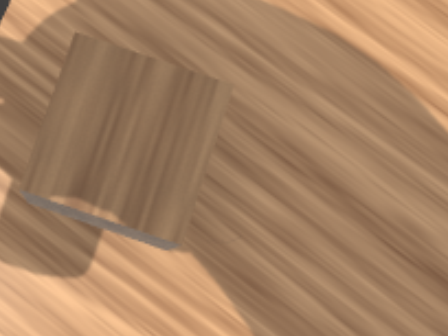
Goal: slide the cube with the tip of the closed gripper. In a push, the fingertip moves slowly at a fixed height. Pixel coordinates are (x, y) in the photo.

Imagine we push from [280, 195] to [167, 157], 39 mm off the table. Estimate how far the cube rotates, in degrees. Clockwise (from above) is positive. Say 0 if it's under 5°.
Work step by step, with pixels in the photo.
In the photo, it goes mostly left.
The center of mass is at [123, 148]. Projected to the push's height, it's at [125, 142].
The push's line passes through the center of mass.
Pushing left, through the center of mass, slides it with almost no turn.
Answer: 0
